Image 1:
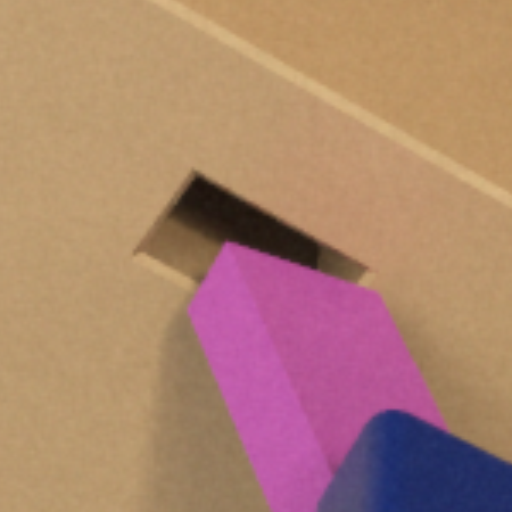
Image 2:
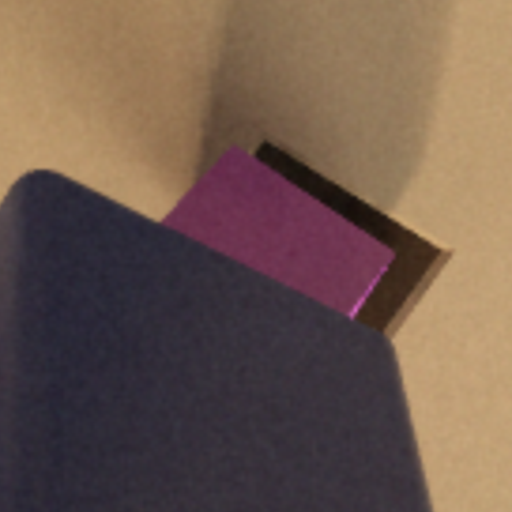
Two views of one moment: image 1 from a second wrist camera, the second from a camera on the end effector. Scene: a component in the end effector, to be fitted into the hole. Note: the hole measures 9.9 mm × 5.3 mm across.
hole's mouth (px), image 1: (253, 265)
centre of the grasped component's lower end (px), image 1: (283, 300)
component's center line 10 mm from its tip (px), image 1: (336, 415)
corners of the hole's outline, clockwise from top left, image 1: (195, 179), (366, 274), (310, 349), (140, 256)
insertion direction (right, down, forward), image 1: [0.01, -0.50, 0.86]
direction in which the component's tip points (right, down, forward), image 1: [-0.29, -0.51, 0.81]
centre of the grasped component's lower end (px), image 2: (291, 234)
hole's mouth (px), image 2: (322, 243)
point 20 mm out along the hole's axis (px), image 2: (354, 410)
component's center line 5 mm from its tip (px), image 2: (263, 266)
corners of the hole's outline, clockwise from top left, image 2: (265, 142), (443, 252), (378, 342), (201, 233)
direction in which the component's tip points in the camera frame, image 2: [0.29, -0.22, 0.93]
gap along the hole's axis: 1.6 mm
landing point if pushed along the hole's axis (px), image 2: (288, 222)
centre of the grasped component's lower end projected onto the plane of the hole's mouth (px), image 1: (285, 283)
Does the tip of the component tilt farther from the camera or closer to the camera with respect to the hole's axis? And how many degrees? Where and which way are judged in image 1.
0°
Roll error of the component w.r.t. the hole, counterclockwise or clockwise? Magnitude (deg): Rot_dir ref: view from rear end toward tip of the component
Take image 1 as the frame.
counterclockwise, 3°
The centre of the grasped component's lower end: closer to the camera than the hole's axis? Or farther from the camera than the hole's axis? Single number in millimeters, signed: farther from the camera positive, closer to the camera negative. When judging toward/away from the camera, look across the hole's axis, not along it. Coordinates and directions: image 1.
0.8
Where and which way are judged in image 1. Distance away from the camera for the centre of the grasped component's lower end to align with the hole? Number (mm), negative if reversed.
-0.8
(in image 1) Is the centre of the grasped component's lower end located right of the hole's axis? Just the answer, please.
yes
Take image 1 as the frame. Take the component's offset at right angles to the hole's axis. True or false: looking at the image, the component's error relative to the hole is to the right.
True
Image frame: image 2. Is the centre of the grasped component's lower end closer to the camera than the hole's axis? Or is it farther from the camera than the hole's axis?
closer
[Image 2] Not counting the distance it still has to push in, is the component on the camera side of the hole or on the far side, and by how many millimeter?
On the camera side, 1.3 mm.
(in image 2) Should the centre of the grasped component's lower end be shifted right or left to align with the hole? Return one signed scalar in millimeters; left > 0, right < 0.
-1.3
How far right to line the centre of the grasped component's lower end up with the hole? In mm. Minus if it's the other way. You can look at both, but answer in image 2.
1.3
